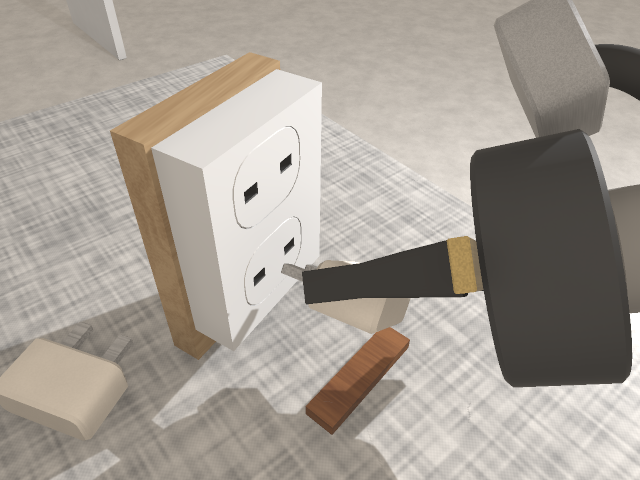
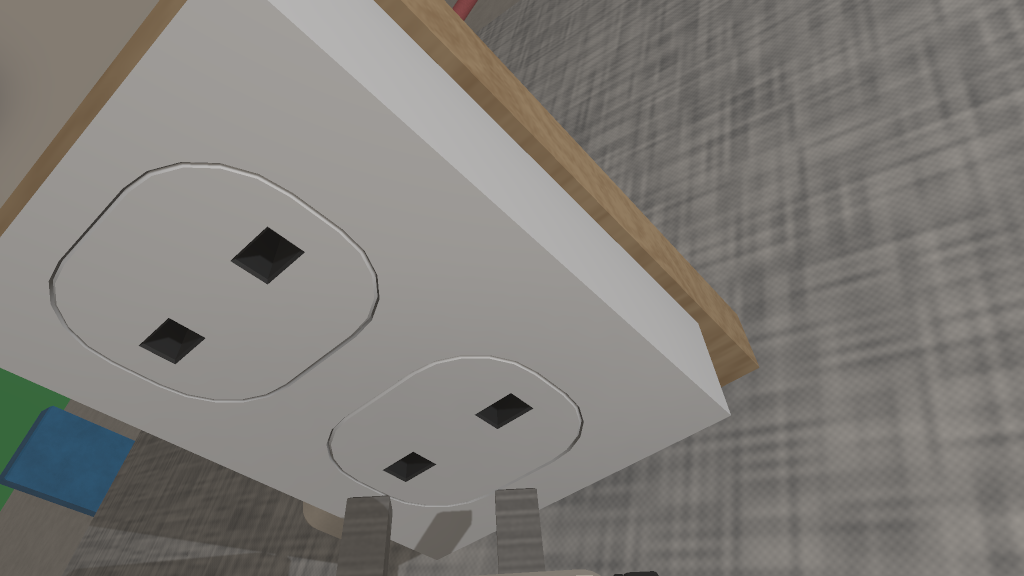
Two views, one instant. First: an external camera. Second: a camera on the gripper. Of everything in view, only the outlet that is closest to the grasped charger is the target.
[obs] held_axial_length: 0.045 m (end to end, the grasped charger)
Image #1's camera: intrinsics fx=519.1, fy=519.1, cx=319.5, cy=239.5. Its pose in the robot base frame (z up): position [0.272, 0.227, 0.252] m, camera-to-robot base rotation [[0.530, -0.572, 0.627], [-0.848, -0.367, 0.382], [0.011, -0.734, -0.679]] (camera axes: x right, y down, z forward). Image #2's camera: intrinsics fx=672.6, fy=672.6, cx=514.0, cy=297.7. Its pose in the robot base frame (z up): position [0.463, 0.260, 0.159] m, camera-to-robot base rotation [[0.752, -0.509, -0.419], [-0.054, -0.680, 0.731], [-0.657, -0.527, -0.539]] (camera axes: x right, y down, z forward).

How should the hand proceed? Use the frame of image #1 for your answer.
Swing the grasped charger's back end 3° down in the image, pivoting on its tip. Twist it 42° counterclockwise, as seen from its back end. Move the grasped charger 1.2 mm down in the image and 1.8 mm away from the camera. Then push it straight in.
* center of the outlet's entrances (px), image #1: [274, 261]
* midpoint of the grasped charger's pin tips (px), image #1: [296, 268]
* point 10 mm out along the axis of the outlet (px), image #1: [294, 270]
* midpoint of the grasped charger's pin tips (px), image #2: [443, 498]
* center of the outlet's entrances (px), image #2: [454, 440]
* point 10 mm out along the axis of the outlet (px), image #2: [454, 494]
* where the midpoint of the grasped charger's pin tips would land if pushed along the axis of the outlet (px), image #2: [445, 435]
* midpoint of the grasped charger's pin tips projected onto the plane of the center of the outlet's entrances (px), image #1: [274, 257]
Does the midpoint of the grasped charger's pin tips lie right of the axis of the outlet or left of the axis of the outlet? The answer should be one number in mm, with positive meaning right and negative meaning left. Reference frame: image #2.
-1.6
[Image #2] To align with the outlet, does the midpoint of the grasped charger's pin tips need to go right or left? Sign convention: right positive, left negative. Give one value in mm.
1.6
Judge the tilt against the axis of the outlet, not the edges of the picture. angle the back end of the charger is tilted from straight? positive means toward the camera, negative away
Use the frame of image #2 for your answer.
+3°
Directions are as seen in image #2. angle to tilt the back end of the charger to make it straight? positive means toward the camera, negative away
-3°
